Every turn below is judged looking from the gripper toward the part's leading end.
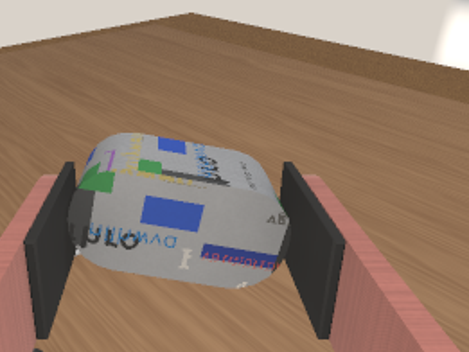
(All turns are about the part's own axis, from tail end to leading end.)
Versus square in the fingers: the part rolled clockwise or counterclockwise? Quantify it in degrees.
11 deg clockwise
